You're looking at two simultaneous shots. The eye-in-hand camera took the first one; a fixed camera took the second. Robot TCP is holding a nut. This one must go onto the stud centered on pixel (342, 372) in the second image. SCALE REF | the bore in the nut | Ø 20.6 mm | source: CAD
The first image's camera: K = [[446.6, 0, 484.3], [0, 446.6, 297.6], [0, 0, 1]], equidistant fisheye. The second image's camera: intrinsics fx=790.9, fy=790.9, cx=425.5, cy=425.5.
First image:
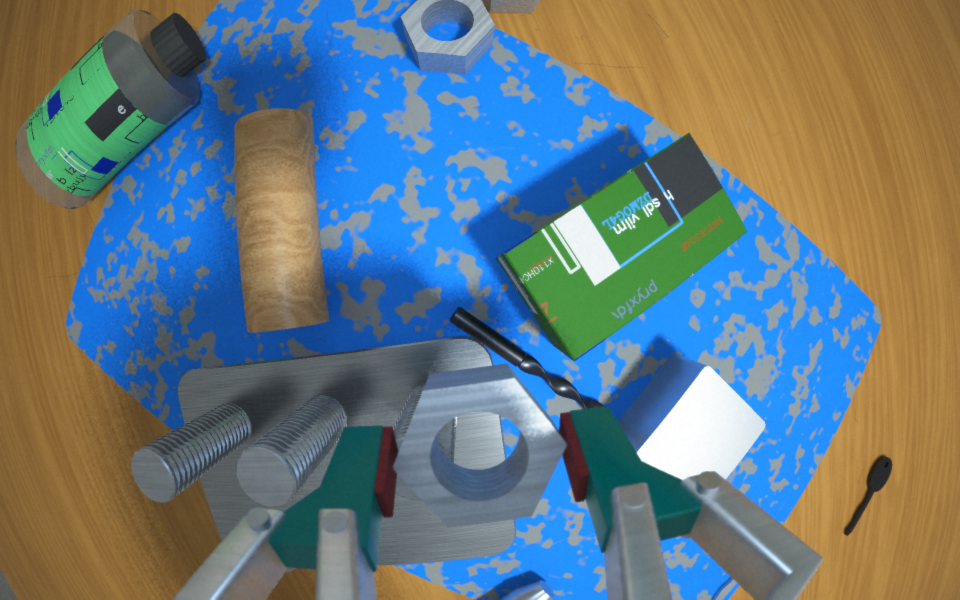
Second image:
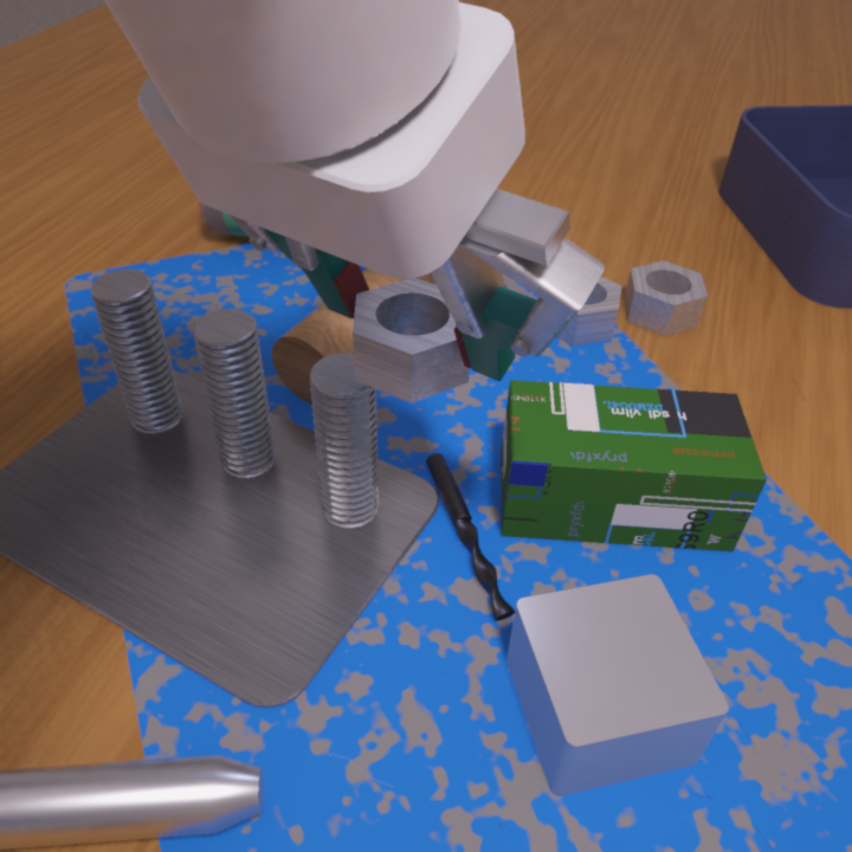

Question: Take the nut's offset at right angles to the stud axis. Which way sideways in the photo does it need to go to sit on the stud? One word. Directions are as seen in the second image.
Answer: left
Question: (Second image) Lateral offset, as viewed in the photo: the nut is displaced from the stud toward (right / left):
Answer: Right
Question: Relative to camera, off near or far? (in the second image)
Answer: Near
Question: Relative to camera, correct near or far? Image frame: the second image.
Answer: Far
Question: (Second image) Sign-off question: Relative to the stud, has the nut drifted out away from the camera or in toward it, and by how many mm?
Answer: In toward the camera, 1.2 mm
